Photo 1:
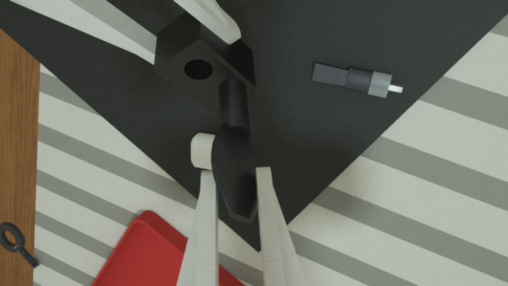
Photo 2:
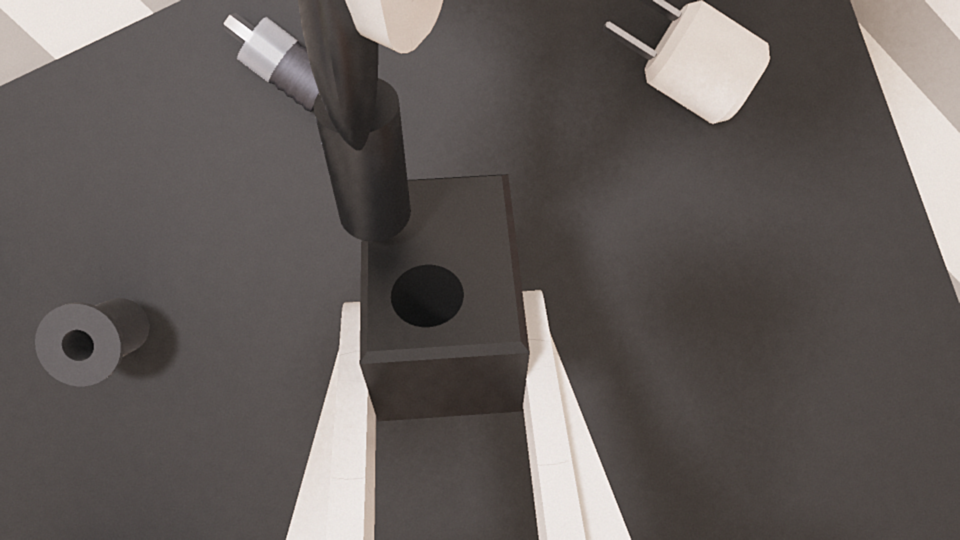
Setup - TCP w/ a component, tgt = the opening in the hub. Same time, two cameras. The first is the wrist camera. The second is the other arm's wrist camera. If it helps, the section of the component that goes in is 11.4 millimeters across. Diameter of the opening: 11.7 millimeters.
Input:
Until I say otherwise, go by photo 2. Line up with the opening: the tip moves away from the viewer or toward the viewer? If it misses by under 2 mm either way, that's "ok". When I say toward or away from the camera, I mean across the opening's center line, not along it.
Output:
Toward
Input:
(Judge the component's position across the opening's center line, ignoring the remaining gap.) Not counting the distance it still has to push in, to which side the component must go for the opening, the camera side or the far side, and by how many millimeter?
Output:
To the camera side, 13 mm.
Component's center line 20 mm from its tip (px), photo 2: (360, 125)
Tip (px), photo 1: (232, 87)
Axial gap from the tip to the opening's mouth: 6 mm
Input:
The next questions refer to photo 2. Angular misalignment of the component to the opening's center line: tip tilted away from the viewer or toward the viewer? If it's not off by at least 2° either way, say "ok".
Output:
ok
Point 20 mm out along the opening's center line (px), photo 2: (418, 220)
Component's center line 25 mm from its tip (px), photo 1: (235, 137)
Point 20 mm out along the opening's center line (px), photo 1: (198, 107)
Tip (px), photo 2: (375, 214)
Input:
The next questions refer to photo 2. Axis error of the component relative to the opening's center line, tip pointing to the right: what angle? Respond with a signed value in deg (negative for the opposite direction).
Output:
-1
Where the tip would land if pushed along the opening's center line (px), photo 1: (232, 77)
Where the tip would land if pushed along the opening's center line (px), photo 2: (379, 235)
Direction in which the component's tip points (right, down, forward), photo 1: [-0.07, -0.83, 0.55]
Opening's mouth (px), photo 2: (427, 295)
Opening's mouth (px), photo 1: (198, 69)
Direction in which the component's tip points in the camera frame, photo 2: [-0.01, 0.56, 0.83]
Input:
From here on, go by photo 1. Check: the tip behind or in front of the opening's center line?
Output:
Behind
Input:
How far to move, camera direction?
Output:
4 mm toward the camera.
